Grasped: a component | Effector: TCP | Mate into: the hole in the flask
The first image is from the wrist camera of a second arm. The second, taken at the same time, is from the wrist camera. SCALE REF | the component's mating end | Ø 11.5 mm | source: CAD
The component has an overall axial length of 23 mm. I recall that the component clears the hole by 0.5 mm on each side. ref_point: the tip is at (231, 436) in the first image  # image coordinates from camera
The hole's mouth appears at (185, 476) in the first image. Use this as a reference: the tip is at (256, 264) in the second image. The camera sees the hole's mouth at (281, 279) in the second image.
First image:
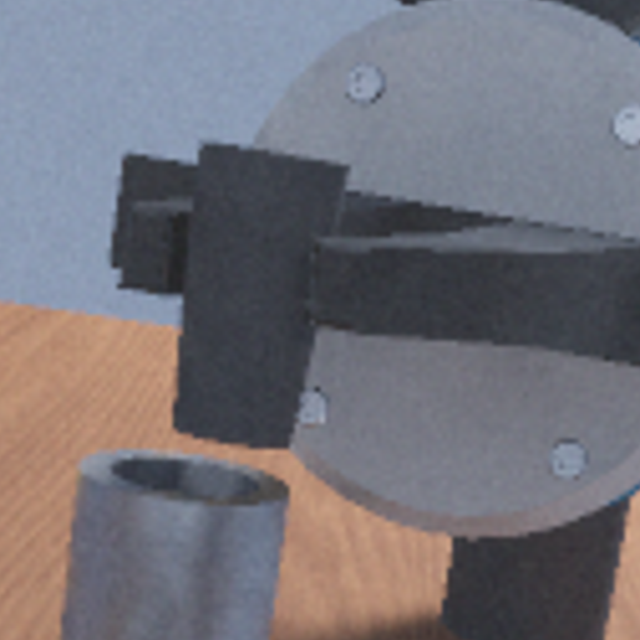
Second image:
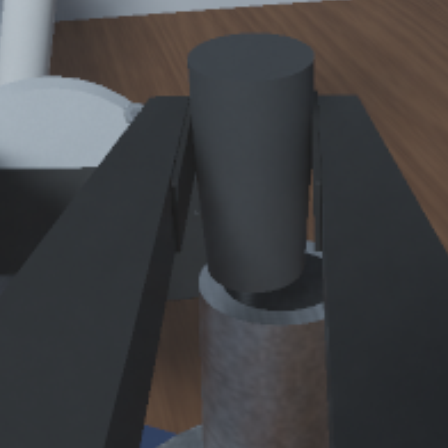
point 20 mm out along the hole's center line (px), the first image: (216, 227)
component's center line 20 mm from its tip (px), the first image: (270, 188)
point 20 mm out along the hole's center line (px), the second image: (280, 99)
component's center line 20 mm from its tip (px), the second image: (251, 82)
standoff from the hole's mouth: 3.3 mm
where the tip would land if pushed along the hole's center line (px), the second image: (256, 293)
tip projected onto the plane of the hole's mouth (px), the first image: (226, 476)
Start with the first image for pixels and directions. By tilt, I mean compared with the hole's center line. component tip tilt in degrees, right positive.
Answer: -2
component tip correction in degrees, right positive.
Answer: 2
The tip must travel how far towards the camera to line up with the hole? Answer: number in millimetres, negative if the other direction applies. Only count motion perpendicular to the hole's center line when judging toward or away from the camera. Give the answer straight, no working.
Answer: 1.9
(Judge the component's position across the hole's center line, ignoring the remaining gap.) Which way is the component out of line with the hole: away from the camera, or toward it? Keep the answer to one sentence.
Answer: It is out of line away from the camera.
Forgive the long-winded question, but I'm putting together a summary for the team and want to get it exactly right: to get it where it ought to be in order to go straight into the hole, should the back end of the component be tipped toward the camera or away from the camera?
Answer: Toward
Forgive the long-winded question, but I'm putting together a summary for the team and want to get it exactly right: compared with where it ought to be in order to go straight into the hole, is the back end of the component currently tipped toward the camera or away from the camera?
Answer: Away
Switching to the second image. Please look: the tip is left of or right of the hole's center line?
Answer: left
